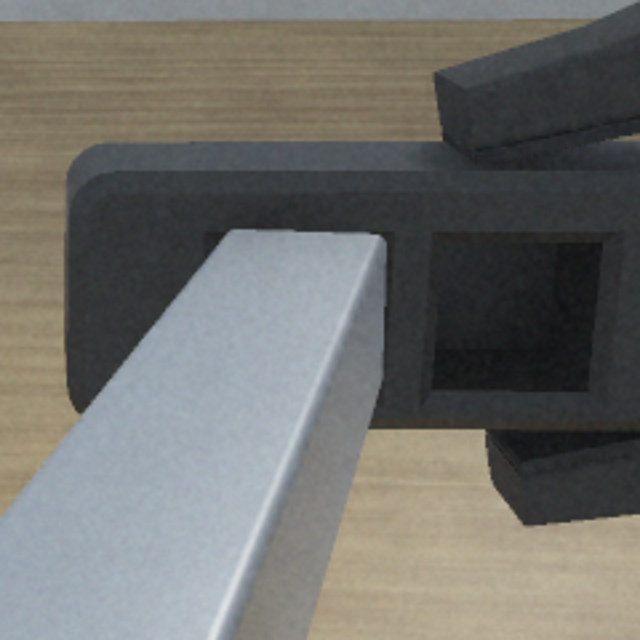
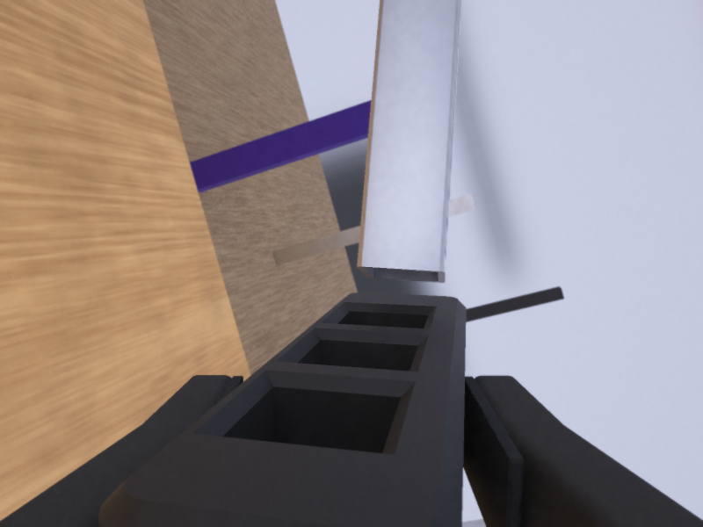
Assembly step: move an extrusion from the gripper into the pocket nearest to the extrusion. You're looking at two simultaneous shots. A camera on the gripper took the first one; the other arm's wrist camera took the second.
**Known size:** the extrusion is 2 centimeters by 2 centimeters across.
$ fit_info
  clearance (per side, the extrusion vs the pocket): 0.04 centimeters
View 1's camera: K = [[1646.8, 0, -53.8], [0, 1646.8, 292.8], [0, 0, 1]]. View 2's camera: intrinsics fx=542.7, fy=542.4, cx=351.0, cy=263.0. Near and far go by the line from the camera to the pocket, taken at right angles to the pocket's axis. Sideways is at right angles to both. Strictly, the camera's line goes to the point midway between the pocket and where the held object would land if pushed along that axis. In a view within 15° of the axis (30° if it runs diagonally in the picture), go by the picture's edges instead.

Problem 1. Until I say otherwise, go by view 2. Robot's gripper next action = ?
Tilt the extrusion's tail end 3° to the left and 16° nearer to the camera, pivoting on its tip. Move the extrusion 4.8 mm to the left. Then slide it straight in.
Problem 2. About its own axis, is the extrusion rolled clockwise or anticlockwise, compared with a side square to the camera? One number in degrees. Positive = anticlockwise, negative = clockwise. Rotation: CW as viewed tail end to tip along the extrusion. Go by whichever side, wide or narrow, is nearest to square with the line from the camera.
-5
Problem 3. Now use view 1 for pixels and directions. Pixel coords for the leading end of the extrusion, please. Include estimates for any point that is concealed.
(303, 308)
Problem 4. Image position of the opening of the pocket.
(295, 321)
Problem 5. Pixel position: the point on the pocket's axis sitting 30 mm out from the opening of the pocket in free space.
(335, 398)
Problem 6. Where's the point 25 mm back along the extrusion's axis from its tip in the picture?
(274, 365)
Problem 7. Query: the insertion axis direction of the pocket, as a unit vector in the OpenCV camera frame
[0.05, -0.28, 0.96]
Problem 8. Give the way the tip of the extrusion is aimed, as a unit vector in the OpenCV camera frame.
[0.33, -0.25, 0.91]
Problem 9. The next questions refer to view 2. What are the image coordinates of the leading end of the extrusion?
(403, 275)
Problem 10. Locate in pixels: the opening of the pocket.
(382, 314)
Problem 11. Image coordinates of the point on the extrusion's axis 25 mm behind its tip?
(410, 175)
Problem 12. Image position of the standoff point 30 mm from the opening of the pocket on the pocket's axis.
(384, 190)
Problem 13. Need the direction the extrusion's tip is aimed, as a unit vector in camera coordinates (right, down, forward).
[-0.09, 0.99, -0.15]
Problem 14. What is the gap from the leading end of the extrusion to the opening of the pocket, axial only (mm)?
9.7
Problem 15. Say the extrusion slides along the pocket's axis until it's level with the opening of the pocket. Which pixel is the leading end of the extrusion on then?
(402, 314)
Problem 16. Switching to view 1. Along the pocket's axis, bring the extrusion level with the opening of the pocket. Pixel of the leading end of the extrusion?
(291, 287)
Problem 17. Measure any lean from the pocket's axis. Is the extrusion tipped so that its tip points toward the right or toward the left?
Its tip points toward the right.
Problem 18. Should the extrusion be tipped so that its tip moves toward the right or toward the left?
Its tip should move toward the left.
